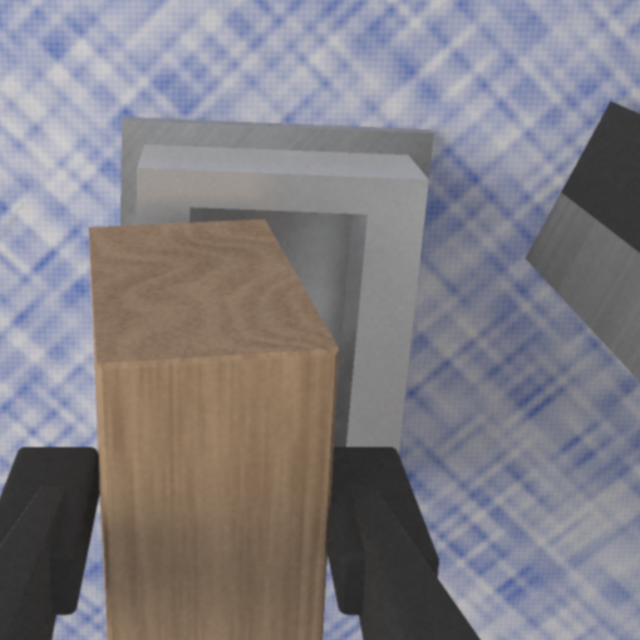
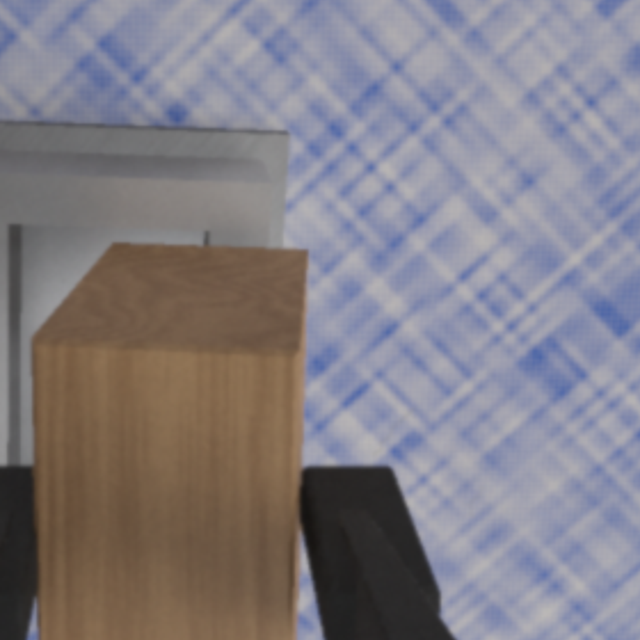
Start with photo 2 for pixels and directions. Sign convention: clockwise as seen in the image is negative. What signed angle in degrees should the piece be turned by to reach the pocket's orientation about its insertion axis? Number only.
-2

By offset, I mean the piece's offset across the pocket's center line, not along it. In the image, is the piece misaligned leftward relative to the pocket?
No

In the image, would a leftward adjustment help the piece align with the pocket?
Yes

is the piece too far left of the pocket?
no

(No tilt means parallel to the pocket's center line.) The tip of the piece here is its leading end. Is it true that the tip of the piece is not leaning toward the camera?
Yes

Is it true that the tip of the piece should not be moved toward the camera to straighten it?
No

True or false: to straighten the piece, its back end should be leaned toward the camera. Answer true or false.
false

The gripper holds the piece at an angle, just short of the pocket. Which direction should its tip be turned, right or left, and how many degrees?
Left, 8 degrees

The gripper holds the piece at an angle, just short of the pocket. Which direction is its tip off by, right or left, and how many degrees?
Right, 8 degrees
